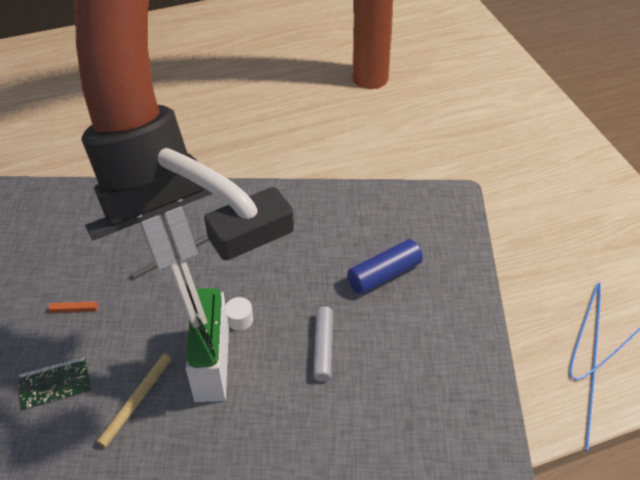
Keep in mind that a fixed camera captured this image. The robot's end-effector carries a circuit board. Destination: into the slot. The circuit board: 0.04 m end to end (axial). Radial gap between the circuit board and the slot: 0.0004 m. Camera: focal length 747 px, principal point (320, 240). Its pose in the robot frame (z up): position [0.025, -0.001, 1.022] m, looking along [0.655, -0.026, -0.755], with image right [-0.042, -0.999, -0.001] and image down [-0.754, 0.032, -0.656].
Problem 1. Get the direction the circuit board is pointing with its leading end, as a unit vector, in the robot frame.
[0.00, -0.03, -1.00]
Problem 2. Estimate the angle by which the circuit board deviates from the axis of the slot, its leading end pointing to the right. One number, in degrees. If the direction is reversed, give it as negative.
2
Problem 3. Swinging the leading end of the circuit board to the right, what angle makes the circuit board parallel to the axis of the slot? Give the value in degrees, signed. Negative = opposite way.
-2
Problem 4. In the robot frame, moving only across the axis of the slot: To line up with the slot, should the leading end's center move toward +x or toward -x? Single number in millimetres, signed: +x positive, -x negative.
16.1
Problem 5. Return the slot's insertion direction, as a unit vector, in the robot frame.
[0.00, 0.00, -1.00]
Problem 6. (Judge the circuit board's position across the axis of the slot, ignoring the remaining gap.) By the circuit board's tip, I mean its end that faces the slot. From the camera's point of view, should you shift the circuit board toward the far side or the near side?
The far side
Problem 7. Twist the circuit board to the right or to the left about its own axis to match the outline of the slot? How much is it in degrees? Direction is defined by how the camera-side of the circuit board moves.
Left, 26°
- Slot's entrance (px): (211, 322)
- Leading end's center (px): (202, 336)
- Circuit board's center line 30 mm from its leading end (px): (197, 317)
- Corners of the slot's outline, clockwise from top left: (212, 294), (215, 294), (211, 352), (208, 352)
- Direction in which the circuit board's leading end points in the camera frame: [0.03, 0.65, 0.76]
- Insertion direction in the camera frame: [0.00, 0.66, 0.75]
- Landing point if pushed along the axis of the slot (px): (202, 337)
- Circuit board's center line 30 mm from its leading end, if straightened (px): (198, 317)
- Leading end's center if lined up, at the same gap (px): (211, 321)
